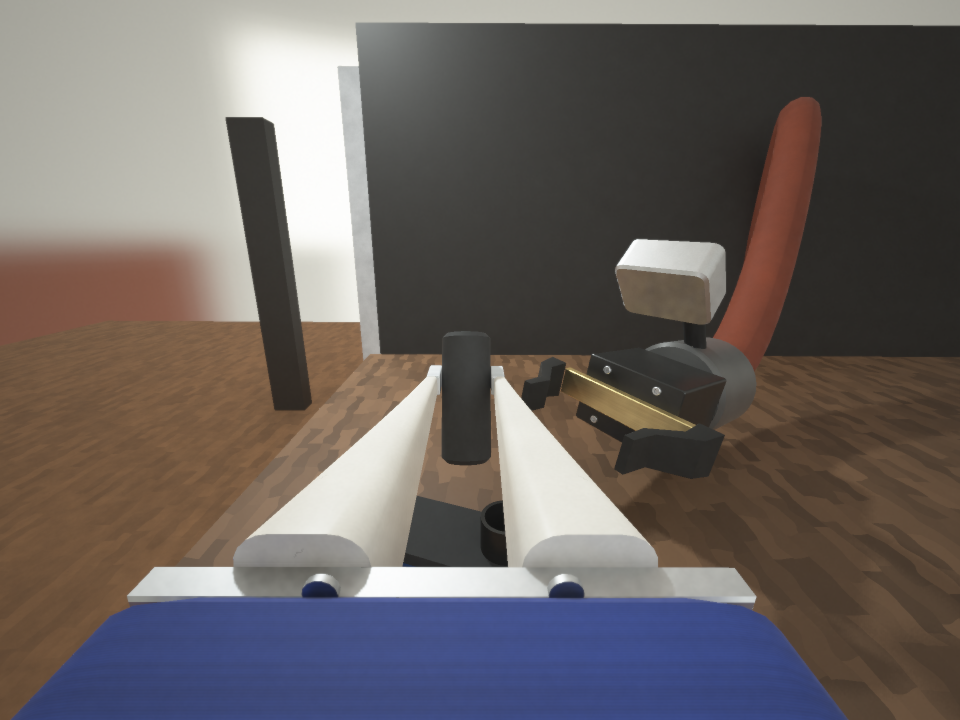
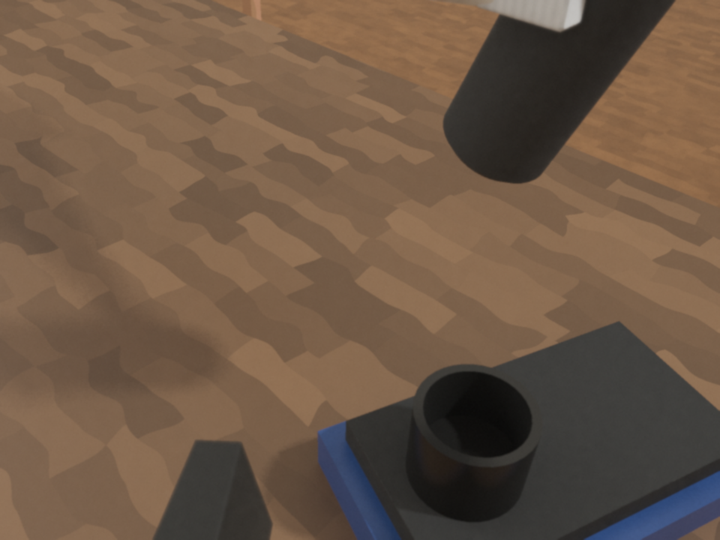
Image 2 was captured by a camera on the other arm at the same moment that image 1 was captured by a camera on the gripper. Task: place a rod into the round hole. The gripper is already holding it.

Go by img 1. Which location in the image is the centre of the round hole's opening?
[505, 516]

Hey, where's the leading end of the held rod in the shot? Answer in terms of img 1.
[466, 461]

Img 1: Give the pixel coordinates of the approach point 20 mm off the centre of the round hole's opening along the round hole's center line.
[506, 482]

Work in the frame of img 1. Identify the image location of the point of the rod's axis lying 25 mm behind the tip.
[466, 402]

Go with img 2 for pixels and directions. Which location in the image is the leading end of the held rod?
[490, 147]

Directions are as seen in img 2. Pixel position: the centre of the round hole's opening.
[477, 411]

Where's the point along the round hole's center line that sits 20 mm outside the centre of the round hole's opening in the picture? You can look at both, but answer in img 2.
[493, 339]

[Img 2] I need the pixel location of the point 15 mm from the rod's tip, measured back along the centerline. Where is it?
[530, 85]

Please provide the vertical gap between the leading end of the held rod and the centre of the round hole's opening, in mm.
43.6 mm

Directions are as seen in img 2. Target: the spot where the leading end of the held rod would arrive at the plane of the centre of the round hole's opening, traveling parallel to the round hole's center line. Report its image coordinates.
[460, 318]

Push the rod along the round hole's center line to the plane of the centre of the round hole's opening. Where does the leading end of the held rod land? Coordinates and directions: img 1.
[466, 544]

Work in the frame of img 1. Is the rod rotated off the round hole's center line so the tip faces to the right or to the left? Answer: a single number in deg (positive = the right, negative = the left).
1

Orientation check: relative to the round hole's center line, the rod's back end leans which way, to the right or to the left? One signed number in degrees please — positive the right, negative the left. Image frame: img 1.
-1

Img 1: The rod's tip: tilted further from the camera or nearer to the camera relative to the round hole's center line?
nearer

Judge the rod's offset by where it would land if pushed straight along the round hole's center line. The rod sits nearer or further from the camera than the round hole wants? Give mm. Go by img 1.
Nearer, 19.3 mm.

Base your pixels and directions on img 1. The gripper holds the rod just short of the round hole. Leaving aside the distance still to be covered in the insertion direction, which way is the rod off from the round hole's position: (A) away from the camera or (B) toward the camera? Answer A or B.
B

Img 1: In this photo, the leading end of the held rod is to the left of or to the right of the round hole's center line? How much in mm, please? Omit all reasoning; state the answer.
left, 18.6 mm

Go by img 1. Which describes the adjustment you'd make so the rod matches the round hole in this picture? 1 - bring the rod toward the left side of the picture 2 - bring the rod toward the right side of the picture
2
